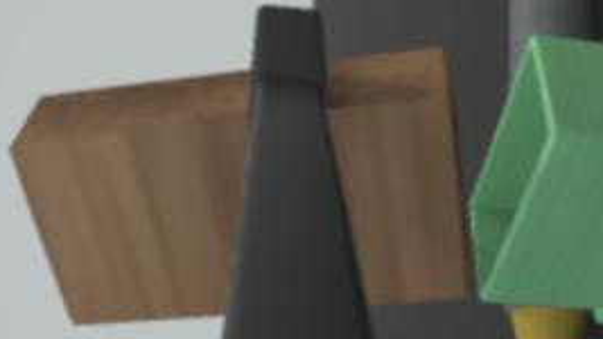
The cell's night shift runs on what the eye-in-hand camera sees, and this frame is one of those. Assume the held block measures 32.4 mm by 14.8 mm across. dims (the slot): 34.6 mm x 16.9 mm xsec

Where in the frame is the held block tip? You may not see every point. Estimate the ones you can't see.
(462, 173)

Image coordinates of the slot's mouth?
(505, 174)

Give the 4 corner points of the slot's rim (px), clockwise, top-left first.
(530, 43), (549, 134), (481, 293), (471, 205)

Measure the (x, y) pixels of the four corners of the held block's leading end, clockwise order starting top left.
(450, 56), (455, 99), (472, 287), (466, 235)

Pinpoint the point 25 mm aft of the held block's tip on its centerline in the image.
(287, 190)

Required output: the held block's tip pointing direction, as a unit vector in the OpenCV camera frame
[0.98, -0.09, -0.17]

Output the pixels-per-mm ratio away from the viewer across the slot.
1.9

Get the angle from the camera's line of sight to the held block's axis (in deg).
89°

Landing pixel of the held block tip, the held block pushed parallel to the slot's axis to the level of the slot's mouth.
(504, 177)

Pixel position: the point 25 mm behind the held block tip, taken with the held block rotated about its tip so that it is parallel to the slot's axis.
(285, 157)

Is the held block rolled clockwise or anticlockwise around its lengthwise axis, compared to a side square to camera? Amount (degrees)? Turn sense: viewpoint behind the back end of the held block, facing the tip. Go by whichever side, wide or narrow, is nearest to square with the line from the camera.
Clockwise, 32°

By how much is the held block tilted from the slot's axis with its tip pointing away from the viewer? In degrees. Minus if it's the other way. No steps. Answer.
-12

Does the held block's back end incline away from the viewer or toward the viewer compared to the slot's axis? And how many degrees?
Away, 12°

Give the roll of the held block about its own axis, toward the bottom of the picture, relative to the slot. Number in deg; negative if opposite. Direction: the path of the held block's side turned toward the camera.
-17

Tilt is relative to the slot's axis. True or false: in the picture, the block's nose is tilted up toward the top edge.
True

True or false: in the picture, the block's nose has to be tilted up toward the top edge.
False
